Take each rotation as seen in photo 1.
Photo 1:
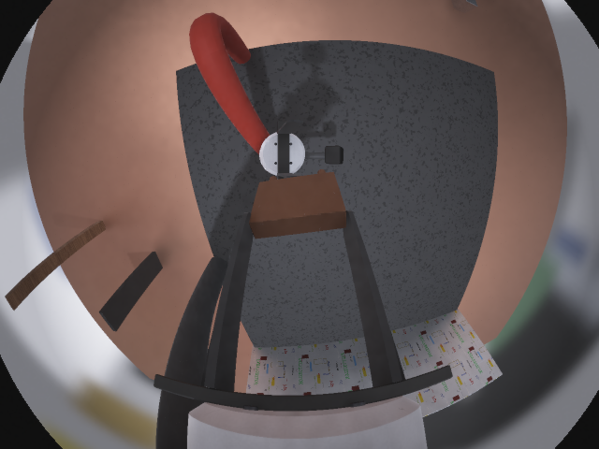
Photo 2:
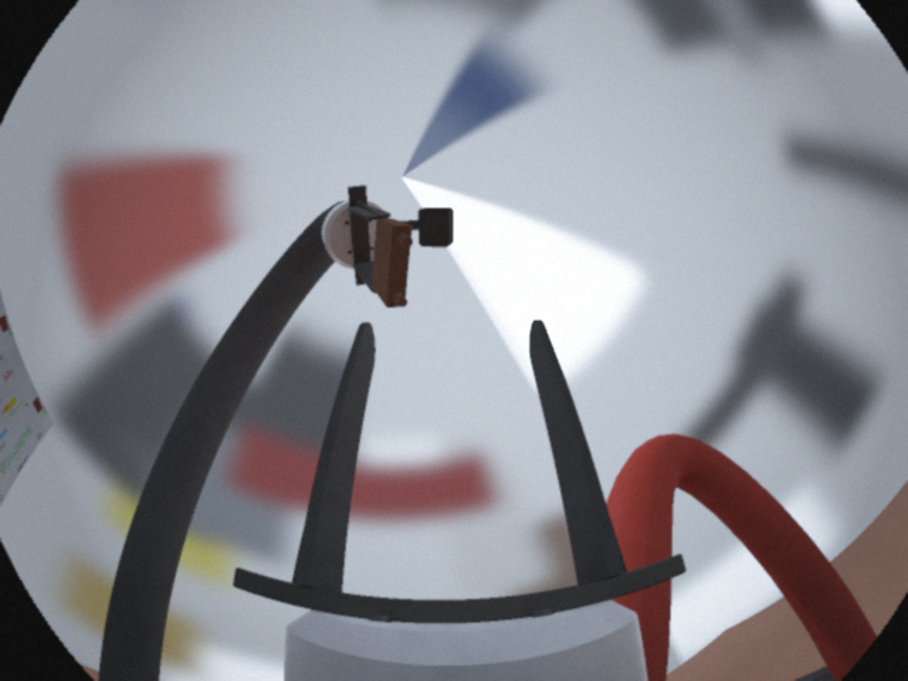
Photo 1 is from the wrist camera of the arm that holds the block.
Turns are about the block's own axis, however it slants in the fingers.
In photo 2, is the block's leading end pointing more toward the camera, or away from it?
toward
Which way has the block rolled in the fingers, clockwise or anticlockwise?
anticlockwise
